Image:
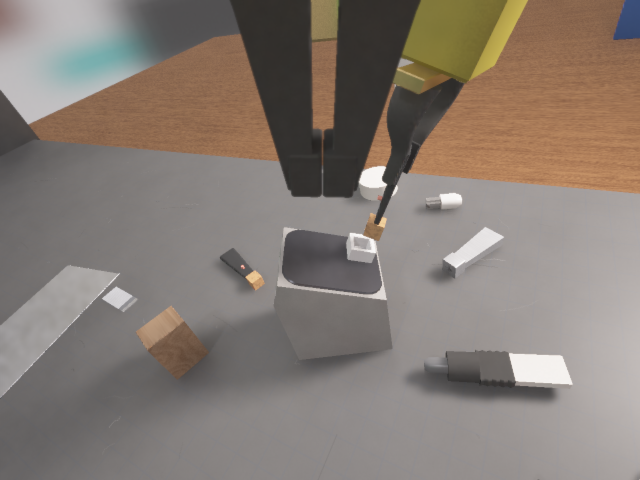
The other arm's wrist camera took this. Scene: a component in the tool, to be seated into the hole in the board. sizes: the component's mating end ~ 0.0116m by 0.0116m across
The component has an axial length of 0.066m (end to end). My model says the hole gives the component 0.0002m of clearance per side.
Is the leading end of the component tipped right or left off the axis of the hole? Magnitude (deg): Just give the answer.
1° right
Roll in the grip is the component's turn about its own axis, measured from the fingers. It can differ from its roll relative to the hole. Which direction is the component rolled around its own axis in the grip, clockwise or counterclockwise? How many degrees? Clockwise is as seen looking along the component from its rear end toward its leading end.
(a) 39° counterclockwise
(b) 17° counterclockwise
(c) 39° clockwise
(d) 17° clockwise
b
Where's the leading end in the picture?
[372, 234]
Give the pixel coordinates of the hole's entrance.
[362, 242]
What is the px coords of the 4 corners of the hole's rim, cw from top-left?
[353, 235], [369, 238], [371, 249], [355, 247]
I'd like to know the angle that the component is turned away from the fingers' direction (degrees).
3
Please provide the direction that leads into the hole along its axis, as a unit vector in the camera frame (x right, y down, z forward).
[-0.21, 0.74, 0.64]
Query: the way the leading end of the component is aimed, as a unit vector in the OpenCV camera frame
[-0.21, 0.76, 0.62]
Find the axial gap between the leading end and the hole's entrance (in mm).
8.7
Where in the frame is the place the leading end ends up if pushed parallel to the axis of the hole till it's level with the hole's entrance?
[368, 243]
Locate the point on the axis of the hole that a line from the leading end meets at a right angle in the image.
[366, 233]
